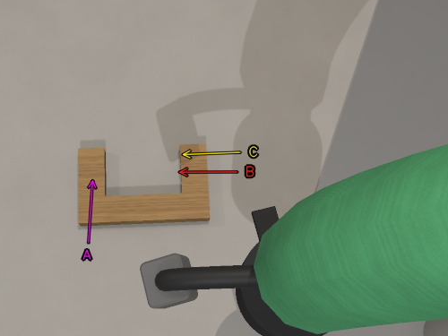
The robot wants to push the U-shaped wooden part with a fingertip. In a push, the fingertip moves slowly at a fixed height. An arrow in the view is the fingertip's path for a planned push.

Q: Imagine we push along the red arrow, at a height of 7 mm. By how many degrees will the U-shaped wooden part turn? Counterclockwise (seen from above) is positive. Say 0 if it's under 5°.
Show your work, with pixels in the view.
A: The push goes from [237, 171] to [179, 172].
In the view, it goes mostly left.
The center of mass is at [143, 192].
The push's line passes above the center of mass.
Pushing left, above the center of mass, turns it counterclockwise.
Answer: 9
